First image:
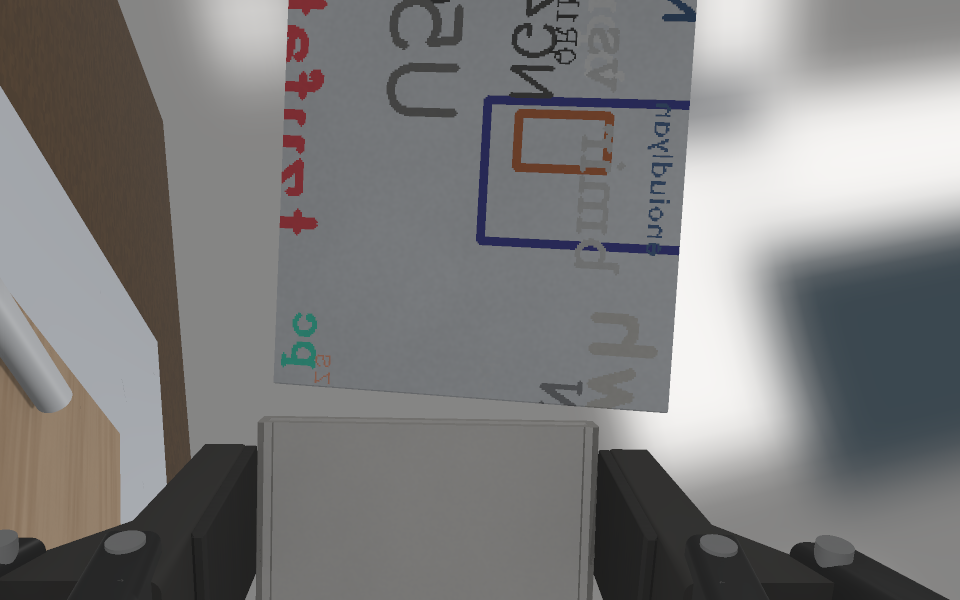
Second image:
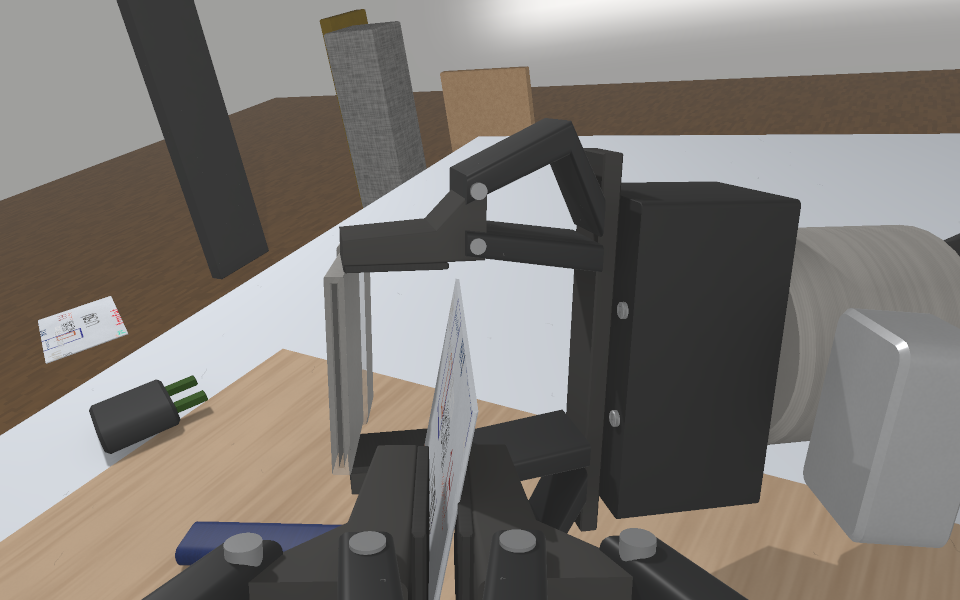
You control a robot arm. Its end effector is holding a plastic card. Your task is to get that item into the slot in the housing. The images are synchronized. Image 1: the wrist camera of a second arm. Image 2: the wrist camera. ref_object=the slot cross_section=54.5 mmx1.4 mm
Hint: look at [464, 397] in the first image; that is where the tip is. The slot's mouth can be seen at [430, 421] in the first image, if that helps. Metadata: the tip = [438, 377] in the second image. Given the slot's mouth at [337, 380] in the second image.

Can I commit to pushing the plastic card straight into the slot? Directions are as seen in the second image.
Not yet. Turn the plastic card 10° counterclockwise, as seen from its back end. Move the plastic card 26.5 mm left and 9.6 mm farther from the camera. Then slide it straight in.
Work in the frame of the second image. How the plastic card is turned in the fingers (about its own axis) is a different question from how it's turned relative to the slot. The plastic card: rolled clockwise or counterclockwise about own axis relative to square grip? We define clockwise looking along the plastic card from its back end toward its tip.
clockwise
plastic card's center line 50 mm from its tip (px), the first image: [485, 23]
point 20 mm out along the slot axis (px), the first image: [433, 307]
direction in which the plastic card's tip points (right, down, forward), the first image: [-0.05, 1.00, 0.06]
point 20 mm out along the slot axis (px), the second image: [327, 410]
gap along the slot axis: 9.3 mm
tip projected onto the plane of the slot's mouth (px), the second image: [438, 364]
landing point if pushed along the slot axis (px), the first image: [462, 465]
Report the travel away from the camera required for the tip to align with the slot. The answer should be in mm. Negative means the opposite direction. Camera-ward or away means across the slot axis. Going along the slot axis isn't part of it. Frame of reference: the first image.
27.8
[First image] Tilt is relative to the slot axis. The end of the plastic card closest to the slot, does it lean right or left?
It leans left.
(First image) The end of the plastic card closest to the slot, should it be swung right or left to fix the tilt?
It should be swung right.
